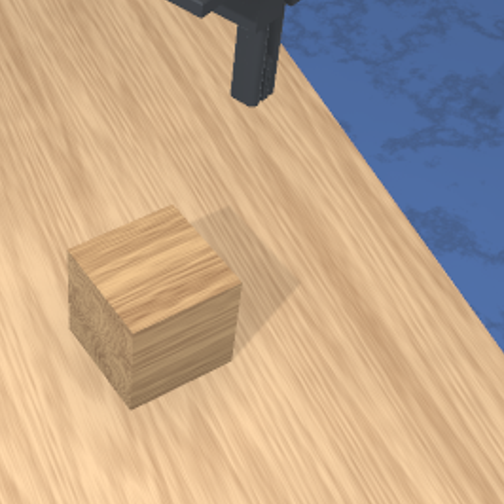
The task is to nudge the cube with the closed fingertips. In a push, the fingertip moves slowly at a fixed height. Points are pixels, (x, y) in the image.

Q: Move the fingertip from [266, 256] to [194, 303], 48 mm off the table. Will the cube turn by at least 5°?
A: Yes
